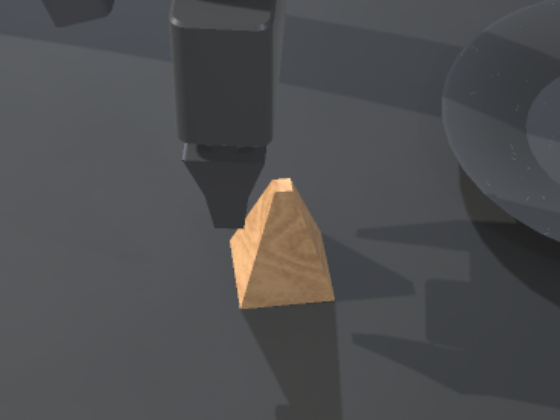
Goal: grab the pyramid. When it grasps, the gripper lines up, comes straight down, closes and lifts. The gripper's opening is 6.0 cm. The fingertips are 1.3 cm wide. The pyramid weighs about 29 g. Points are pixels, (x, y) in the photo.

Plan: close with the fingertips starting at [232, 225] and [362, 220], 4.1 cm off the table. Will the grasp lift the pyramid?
Yes
